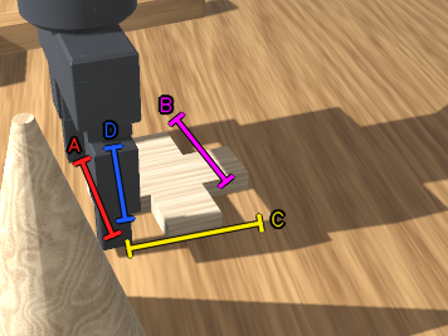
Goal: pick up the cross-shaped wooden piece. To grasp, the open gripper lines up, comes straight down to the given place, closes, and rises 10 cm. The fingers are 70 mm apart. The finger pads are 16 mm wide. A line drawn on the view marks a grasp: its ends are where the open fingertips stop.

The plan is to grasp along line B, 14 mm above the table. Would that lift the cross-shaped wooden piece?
No.
